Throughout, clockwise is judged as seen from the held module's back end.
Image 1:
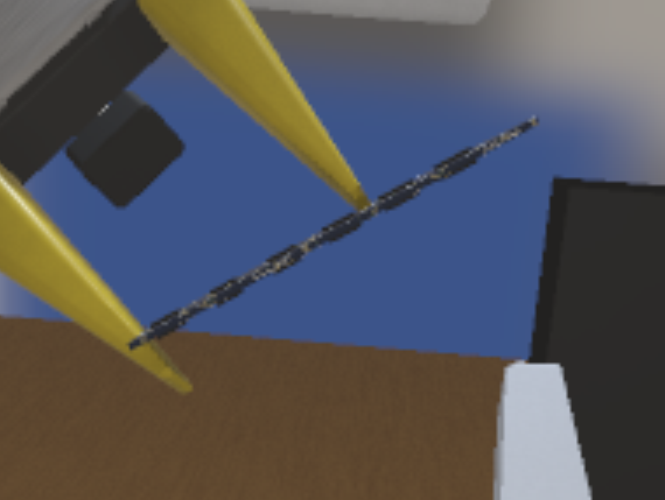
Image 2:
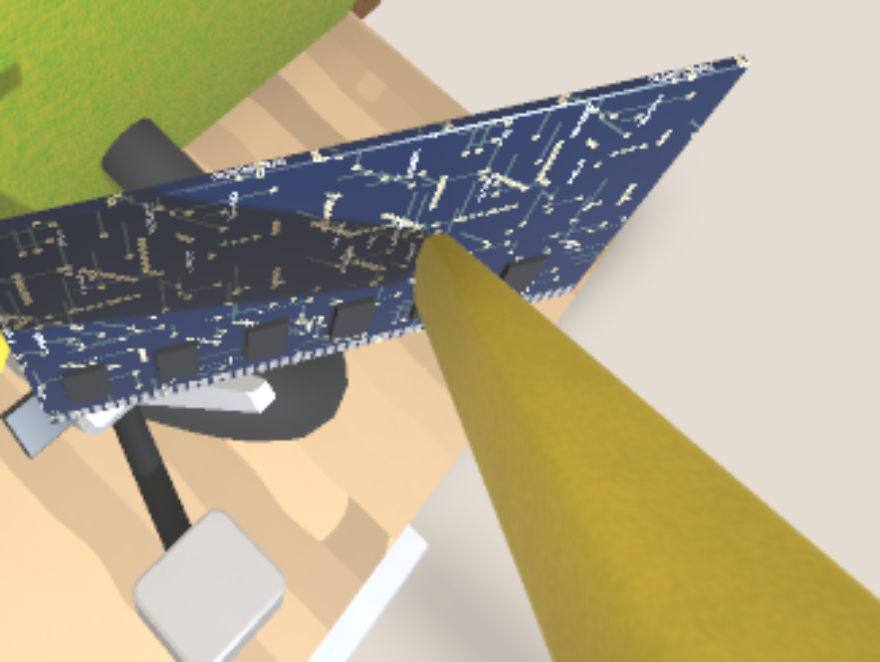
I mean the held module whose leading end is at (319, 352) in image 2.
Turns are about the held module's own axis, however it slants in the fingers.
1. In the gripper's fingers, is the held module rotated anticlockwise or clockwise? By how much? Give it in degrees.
Anticlockwise, 15°
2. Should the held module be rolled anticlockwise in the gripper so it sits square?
No
